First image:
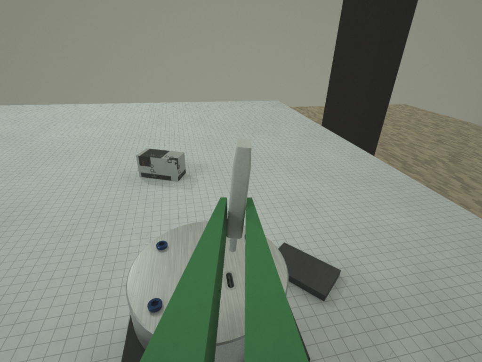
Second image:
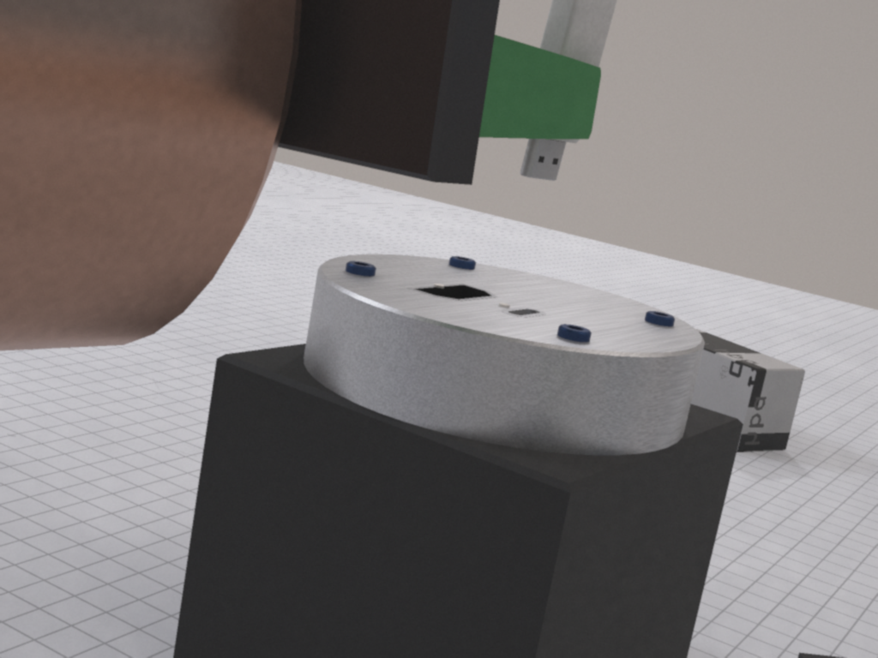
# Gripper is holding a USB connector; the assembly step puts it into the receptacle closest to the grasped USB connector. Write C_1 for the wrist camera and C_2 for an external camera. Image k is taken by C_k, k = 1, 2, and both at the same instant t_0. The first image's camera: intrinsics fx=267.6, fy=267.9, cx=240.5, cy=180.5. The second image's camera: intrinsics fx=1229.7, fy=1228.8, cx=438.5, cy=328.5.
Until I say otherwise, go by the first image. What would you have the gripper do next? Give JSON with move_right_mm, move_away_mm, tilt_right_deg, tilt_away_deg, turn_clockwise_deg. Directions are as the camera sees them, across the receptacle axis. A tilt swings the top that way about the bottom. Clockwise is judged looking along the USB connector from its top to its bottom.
{"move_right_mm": -0.9, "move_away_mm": 4.7, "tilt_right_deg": -4, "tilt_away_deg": -1, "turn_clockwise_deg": -11}
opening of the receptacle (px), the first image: (229, 280)
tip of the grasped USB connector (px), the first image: (232, 245)
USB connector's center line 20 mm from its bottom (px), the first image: (237, 199)
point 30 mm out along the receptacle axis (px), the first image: (230, 224)
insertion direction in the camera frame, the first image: [-0.03, 0.88, 0.47]
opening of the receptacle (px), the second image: (524, 312)
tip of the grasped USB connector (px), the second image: (537, 177)
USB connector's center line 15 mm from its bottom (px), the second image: (561, 90)
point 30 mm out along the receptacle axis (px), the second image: (557, 143)
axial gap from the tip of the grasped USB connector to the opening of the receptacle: 23.9 mm
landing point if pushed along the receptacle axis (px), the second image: (511, 314)
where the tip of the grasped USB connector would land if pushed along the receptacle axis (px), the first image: (231, 288)
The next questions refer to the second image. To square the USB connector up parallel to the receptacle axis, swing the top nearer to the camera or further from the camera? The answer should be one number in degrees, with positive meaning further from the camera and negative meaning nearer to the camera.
2
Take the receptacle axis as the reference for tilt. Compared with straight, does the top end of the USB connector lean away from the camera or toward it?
toward
